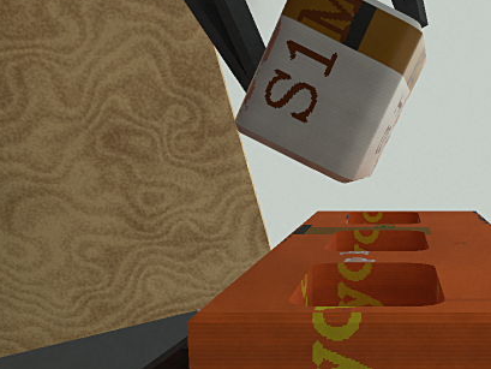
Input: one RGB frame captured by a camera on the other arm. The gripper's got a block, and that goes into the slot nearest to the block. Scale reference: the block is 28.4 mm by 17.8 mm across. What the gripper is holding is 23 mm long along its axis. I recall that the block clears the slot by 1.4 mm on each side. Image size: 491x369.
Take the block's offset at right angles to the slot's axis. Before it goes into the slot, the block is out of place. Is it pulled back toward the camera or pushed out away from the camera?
Pushed out

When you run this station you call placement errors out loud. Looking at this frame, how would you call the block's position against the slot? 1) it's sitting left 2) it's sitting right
1

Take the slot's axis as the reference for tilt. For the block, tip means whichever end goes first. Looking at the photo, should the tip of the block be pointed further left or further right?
It should be pointed further right.

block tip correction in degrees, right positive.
26

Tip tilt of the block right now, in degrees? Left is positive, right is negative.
+26°

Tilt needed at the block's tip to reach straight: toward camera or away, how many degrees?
Toward, 3°
